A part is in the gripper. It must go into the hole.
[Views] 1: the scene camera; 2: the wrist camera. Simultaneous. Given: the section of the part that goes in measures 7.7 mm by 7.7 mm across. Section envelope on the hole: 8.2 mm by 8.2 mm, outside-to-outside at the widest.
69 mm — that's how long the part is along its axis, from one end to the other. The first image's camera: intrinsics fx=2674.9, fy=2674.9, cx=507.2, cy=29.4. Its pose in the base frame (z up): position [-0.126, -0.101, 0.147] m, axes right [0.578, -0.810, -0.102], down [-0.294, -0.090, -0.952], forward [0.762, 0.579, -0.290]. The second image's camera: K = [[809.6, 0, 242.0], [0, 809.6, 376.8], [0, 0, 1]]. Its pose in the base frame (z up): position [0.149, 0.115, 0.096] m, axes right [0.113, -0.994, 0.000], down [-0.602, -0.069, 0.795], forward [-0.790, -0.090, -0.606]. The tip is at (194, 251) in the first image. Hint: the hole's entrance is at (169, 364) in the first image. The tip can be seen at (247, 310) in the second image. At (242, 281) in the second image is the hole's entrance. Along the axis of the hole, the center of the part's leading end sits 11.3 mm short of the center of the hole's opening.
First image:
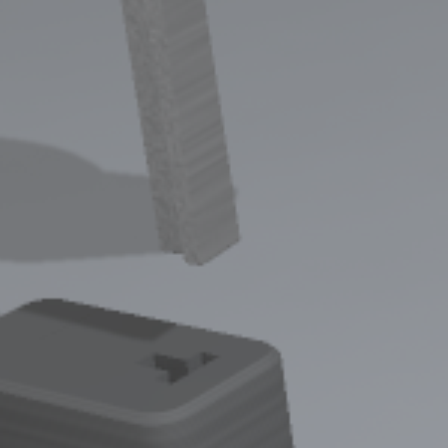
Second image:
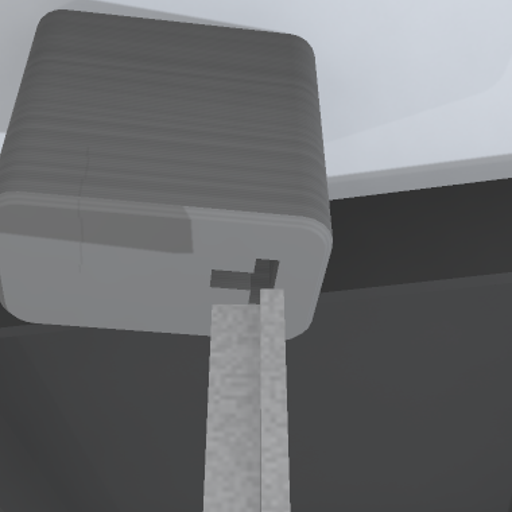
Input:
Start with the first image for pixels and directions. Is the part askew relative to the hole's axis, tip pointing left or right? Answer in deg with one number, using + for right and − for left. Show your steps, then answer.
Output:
Tip at (194, 251)
20 mm back along its center line: (169, 89)
If it were straight, that would be at (171, 89)
The difference has a component of 1.4 px left
At about 8.81 px/mm, that's 1.4 / 8.81 = 0.2 mm
Its tail end leans asin(0.2 / 20) = 1° that way, so its tip points right
Answer: 1
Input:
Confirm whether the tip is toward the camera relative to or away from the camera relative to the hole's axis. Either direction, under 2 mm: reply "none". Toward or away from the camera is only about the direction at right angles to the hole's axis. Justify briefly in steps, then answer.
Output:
The first image: tip at (194, 251), hole at (169, 364)
The second image: tip at (247, 310), hole at (242, 281)
Let g be the gap along the axis, d the offset away from the first image's camera, and s the offset to the right in the first image
s ≈ 4.8 mm
In the first image it looks 12.4 mm out along the axis: 0.92 g + 0.39 d = 12.4
In the second image it looks 3.2 mm out along the axis: 0.72 g - 0.54 d - 0.44 s = 3.2
Solving: g = 11.3 mm, d = 5.2 mm
Answer: Away
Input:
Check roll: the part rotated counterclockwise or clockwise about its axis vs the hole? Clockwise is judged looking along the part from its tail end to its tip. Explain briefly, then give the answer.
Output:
Across its tip, its midline runs from (168, 248) to (222, 254)
Matched to the hole, that would run from (170, 247) to (219, 255)
So it's rolled about 7° counterclockwise
Answer: Counterclockwise
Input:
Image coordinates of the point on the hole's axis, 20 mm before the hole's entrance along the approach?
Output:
(145, 202)
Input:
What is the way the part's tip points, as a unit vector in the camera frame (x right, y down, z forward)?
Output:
[0.11, 0.95, 0.29]
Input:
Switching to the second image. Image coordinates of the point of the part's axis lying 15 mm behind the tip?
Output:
(246, 422)
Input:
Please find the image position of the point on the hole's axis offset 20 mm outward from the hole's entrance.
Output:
(243, 410)
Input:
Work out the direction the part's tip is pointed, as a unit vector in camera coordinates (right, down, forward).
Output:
[0.01, -0.80, 0.61]
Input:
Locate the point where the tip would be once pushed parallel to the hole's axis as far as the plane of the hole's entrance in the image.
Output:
(247, 240)
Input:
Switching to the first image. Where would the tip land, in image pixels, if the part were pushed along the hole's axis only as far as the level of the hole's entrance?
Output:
(207, 340)
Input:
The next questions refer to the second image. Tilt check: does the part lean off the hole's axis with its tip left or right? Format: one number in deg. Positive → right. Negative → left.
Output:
1
